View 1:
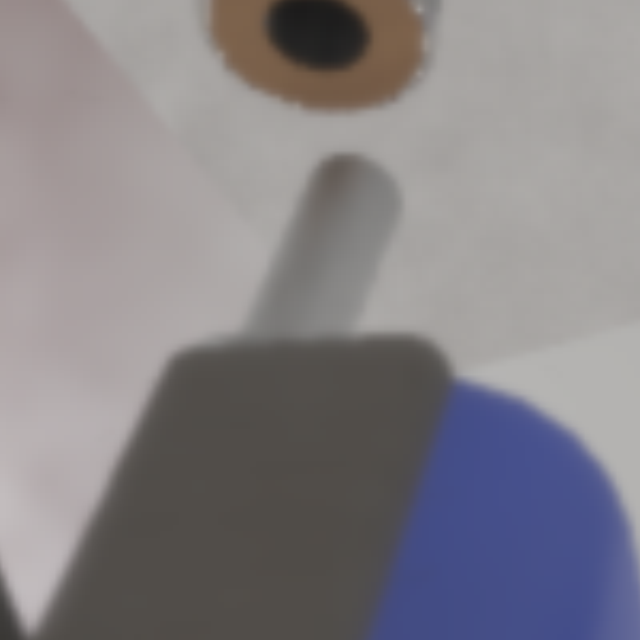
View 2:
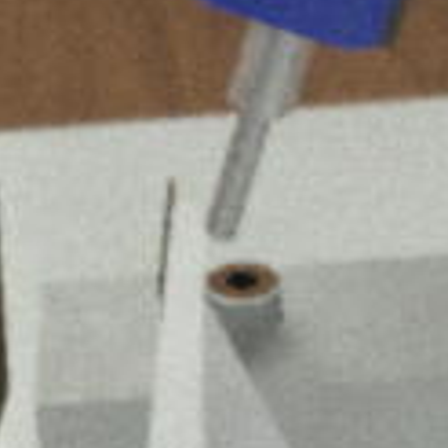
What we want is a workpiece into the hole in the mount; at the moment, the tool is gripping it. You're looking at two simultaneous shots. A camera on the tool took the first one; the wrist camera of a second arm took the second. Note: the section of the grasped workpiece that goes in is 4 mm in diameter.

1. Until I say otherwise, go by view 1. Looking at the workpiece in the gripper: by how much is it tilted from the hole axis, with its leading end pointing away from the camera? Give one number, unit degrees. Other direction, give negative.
15
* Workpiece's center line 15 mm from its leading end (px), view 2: [252, 126]
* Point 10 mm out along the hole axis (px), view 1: [299, 200]

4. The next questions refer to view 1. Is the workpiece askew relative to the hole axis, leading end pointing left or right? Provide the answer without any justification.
Right

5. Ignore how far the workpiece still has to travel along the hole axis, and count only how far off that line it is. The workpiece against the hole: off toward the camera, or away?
away

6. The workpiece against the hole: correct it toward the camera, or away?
toward the camera
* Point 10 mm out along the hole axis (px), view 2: [240, 209]
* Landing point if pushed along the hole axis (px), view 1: [368, 73]
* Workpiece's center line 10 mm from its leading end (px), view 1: [307, 310]
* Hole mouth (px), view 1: [317, 31]
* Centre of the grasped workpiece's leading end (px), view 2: [218, 235]
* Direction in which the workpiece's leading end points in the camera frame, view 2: [-0.27, 0.82, 0.50]
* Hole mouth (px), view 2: [242, 280]
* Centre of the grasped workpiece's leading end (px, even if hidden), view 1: [357, 190]
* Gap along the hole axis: 7.1 mm
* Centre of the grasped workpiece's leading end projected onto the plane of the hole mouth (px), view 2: [221, 285]
